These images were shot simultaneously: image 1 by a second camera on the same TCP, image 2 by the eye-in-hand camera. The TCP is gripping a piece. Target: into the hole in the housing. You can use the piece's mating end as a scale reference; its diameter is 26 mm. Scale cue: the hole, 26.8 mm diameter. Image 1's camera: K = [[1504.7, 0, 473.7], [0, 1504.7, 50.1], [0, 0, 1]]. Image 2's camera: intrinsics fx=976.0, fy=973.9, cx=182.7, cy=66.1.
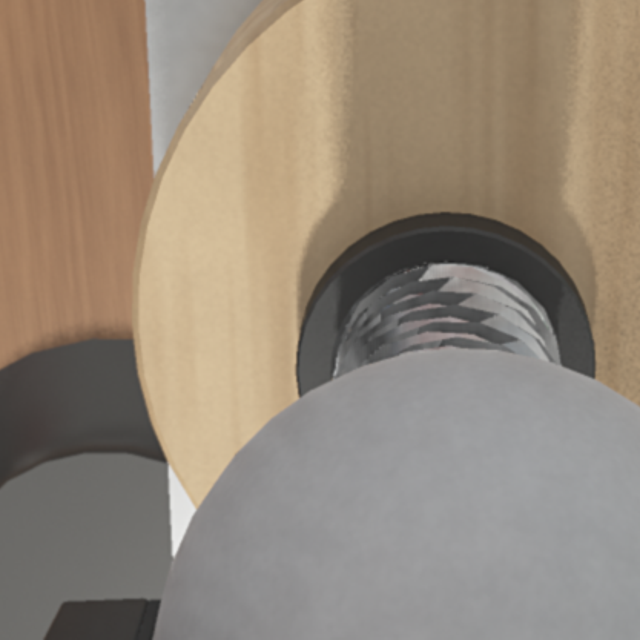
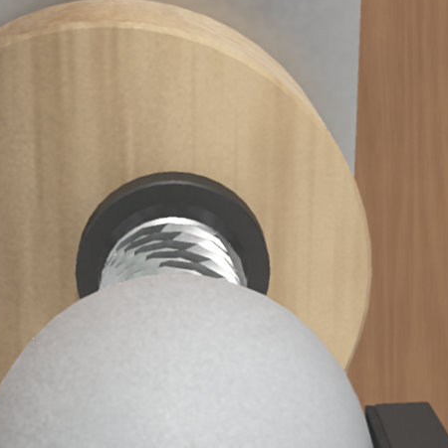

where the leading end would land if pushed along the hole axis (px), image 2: (172, 280)
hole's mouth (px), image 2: (173, 274)
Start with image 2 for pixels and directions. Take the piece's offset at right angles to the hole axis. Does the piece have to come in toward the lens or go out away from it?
in
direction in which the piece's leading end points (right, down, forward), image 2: [-0.02, -0.21, 0.98]
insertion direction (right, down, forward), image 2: [-0.02, -0.21, 0.98]
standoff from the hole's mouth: 0.2 mm
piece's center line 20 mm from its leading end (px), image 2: (173, 334)
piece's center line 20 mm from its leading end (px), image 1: (451, 444)
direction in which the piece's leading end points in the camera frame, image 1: [-0.04, -0.22, 0.97]
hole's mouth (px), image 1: (446, 370)
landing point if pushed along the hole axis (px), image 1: (446, 360)
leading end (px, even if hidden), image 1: (446, 361)
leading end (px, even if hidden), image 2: (172, 281)
